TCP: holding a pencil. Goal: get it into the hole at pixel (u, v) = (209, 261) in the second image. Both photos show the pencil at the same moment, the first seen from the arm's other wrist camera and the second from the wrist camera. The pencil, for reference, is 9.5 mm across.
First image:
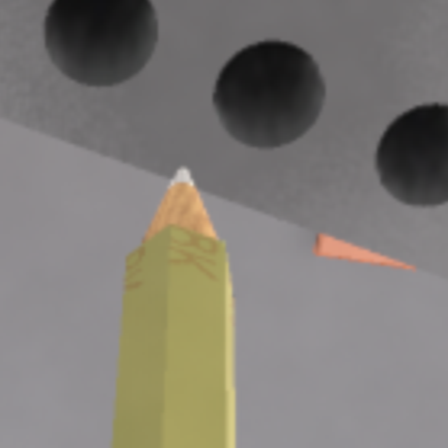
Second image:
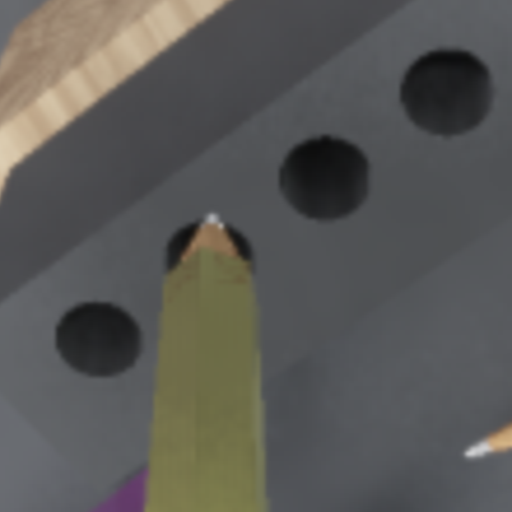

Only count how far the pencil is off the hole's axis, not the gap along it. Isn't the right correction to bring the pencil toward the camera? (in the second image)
No
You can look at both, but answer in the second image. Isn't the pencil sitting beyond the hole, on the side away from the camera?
No
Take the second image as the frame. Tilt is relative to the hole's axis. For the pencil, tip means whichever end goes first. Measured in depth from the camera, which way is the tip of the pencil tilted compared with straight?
Away from the camera
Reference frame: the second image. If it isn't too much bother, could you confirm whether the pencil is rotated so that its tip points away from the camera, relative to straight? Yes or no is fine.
Yes
